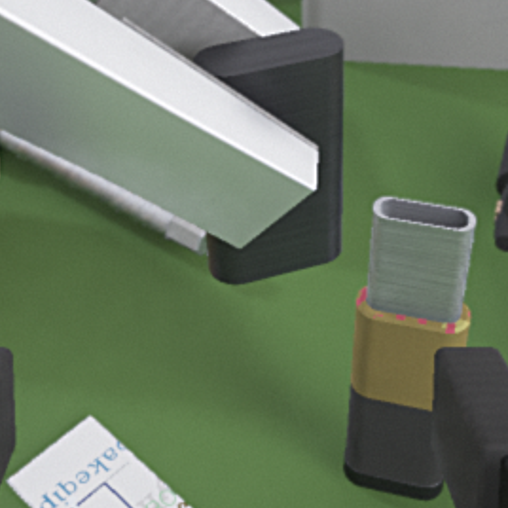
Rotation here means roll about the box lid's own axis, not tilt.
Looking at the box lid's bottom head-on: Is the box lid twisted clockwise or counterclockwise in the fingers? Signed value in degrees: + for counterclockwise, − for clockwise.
-24
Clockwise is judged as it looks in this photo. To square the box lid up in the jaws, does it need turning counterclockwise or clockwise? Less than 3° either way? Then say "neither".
clockwise
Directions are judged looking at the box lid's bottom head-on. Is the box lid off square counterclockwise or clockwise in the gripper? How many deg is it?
clockwise, 24°
